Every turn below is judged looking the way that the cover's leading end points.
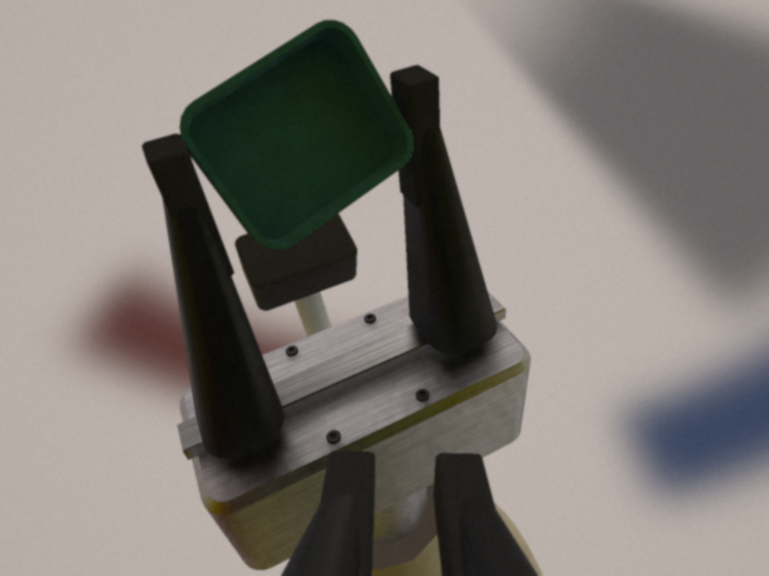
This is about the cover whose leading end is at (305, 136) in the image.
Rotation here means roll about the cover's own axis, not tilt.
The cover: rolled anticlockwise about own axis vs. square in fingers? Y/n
no
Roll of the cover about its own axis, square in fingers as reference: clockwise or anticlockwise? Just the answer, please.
clockwise
